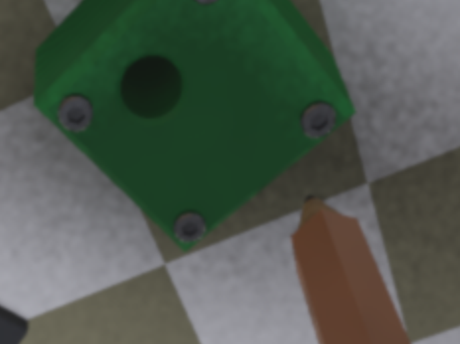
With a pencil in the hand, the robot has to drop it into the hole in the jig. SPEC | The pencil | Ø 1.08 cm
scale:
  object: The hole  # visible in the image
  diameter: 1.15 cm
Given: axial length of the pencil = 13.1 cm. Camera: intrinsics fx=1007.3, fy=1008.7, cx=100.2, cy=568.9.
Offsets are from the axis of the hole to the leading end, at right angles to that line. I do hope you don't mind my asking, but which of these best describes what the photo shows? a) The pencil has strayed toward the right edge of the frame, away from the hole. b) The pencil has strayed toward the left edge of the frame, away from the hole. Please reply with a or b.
a

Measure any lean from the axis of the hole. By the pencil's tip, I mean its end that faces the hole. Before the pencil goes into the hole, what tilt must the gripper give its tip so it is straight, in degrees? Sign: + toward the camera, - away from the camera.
+7°
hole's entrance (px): (151, 89)
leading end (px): (309, 198)
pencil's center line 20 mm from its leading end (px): (330, 258)
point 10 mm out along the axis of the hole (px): (155, 115)
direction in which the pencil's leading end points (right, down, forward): [0.00, -0.69, 0.73]
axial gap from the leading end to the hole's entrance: 0.0412 m
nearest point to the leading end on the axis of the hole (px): (167, 211)
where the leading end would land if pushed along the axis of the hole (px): (272, 78)
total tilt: 7°
